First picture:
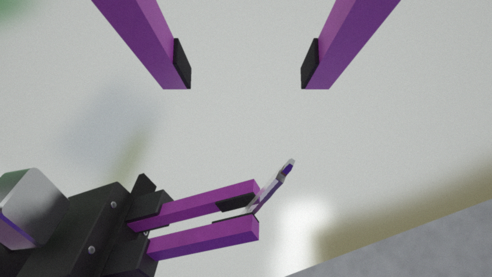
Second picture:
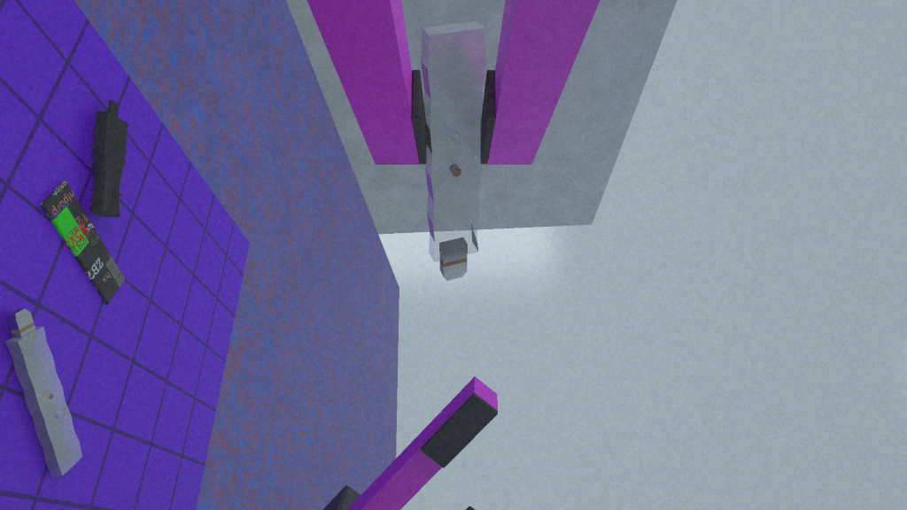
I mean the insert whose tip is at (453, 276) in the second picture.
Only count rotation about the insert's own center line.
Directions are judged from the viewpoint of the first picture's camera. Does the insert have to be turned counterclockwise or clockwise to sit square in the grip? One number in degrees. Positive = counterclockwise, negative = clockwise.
20

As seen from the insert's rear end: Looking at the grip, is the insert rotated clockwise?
no

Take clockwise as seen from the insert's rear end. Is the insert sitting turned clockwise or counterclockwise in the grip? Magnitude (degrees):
counterclockwise, 20°

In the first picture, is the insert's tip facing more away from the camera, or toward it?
toward

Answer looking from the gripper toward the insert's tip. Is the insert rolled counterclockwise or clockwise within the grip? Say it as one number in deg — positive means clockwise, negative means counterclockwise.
-20
